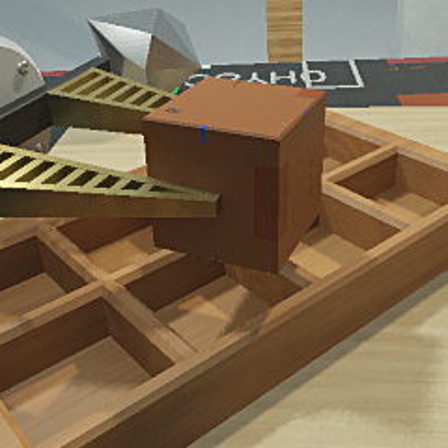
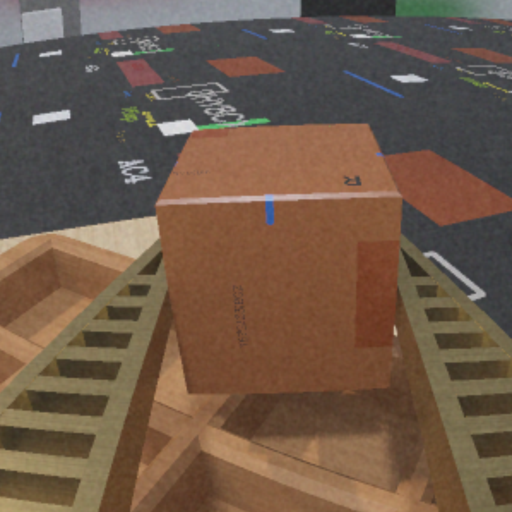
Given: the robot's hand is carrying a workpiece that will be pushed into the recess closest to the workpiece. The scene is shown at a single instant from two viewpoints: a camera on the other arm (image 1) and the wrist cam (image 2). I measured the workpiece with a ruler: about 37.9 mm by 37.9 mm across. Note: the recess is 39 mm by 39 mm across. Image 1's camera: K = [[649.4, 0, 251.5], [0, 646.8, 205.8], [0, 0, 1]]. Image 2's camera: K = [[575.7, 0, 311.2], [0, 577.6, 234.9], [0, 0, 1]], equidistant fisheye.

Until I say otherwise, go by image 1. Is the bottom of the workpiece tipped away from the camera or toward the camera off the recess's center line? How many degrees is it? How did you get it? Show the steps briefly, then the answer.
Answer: If it were straight, the workpiece would be seen about 58° from end-on
It's seen about 59° from end-on
Its top leans 59 - 58 = 1° away from the camera, so its bottom points toward the camera
Answer: toward, 1°

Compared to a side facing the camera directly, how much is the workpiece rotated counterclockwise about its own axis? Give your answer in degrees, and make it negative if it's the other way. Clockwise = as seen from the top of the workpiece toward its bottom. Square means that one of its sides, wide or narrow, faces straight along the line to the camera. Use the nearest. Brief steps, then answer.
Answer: Across its bottom, its midline runs from [186, 218] to [298, 241]
Square to the camera, that would run from [180, 230] to [301, 228]
So it's rolled about 24° clockwise
Answer: -24

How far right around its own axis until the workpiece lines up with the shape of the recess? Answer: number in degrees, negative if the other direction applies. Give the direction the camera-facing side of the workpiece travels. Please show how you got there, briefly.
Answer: Across its bottom, its midline runs from [186, 218] to [298, 241]
Matched to the recess, that would run from [204, 207] to [282, 254]
So it's rolled about 27° right
Answer: -27

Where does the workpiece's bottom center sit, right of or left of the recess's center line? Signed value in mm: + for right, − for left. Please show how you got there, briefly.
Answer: Bottom at [241, 229], recess at [211, 281]
Gap along the axis ≈ 12.7 mm
Pushed straight in, it lands at [243, 263]
Its miss has a component of 32.6 px right
Scale that way ≈ 3.28 px/mm
Offset = 32.6 / 3.28 = 9.9 mm
Answer: 9.9

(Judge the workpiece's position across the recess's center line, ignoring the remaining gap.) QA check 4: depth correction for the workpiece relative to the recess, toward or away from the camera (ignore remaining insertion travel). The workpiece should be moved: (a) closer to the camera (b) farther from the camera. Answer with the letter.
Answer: a

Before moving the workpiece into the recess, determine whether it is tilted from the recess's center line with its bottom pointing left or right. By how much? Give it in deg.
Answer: left, 2°

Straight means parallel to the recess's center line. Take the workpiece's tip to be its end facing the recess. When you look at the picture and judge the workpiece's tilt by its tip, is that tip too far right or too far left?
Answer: The tip is too far left.
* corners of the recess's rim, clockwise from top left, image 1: [121, 280], [222, 232], [304, 283], [197, 345]
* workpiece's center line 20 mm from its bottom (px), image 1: [239, 169]
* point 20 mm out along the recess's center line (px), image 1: [206, 225]
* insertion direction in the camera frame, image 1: [0.04, 0.86, 0.51]
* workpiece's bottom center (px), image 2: [287, 334]
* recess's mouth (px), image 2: [341, 393]
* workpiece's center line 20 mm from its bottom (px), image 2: [283, 252]
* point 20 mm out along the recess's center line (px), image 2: [346, 320]
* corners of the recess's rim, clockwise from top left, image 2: [299, 322], [447, 364], [397, 485], [219, 421]
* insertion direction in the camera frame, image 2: [-0.02, 0.88, 0.47]
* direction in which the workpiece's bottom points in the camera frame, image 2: [0.02, 0.89, 0.46]
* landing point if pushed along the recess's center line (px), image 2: [287, 378]

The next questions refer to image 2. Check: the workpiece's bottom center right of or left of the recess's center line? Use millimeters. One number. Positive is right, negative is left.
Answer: -12.0

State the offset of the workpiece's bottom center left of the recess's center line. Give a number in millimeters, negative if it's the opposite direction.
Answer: 12.0
